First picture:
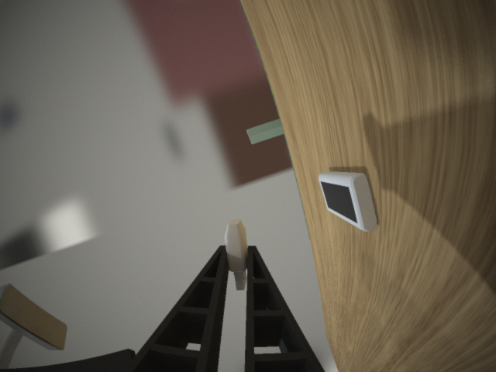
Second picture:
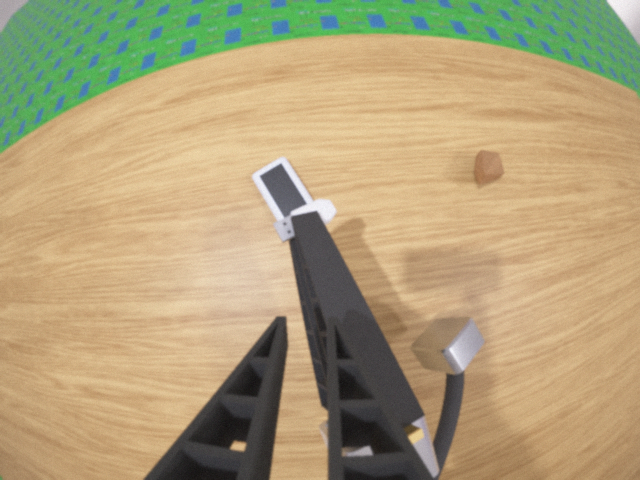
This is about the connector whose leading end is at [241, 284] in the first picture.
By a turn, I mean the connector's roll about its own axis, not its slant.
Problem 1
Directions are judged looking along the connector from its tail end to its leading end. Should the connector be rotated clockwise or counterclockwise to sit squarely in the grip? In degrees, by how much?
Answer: Counterclockwise, 5°
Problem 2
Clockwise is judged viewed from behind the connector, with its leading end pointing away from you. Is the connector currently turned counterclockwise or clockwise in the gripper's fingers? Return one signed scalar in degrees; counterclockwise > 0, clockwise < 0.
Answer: -5
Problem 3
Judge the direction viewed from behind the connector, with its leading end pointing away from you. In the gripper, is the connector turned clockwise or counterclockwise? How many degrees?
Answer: Clockwise, 5°
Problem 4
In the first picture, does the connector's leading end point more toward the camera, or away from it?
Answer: Away
